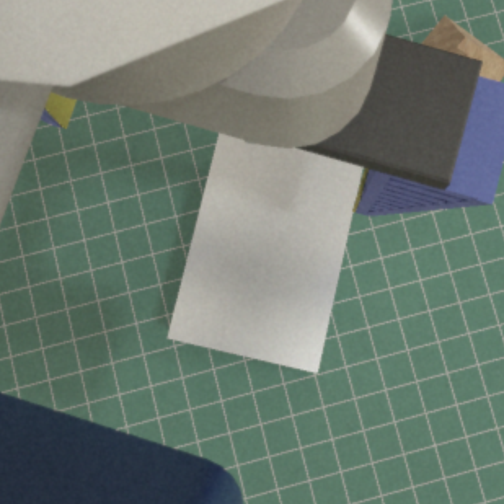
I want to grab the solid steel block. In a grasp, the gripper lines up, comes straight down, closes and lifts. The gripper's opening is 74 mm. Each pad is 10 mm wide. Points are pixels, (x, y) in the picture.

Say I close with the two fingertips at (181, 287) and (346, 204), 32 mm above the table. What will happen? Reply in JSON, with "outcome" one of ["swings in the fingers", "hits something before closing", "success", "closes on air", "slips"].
{"outcome": "hits something before closing"}
